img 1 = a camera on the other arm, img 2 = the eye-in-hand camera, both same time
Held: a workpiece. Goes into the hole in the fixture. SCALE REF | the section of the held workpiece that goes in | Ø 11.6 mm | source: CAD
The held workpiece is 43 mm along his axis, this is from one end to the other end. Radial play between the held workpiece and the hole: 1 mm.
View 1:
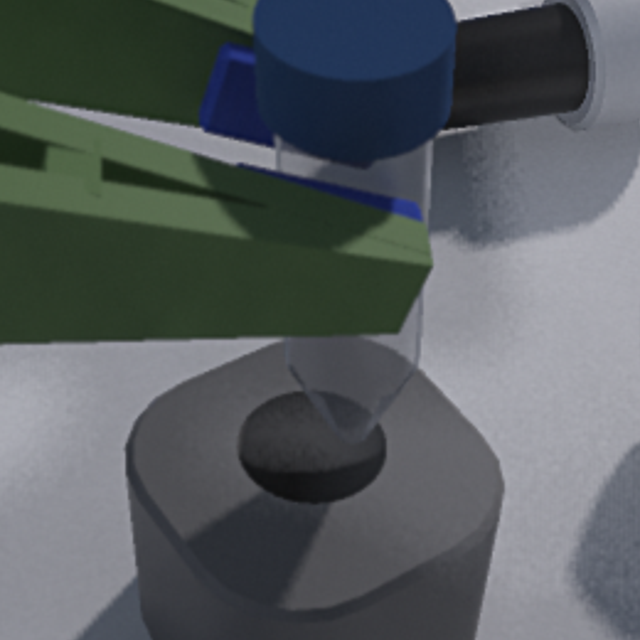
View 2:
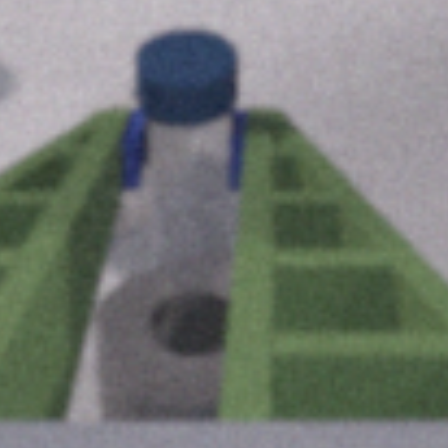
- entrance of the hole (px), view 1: (312, 445)
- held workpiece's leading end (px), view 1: (352, 431)
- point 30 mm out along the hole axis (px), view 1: (323, 186)
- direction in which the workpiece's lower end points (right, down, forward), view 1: [-0.06, 0.62, 0.78]
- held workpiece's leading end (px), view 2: (195, 297)
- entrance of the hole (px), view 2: (195, 323)
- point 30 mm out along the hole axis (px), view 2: (189, 153)
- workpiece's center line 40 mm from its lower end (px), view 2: (186, 74)
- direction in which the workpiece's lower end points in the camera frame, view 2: [0.00, 0.88, 0.47]
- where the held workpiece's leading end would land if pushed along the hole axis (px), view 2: (195, 306)
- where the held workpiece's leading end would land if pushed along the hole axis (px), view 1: (351, 443)
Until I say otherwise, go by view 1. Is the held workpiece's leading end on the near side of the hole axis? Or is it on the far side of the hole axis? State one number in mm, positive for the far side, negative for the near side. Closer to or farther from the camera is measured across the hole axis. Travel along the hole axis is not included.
0.6
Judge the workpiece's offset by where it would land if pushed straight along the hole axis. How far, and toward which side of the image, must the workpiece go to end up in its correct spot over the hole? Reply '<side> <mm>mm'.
left 3.5mm
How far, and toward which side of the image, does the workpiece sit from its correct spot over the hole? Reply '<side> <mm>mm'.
right 3.5mm
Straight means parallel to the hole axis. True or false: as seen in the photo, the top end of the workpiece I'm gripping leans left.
True
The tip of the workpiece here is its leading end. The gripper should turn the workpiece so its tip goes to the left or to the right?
So the tip goes to the left.
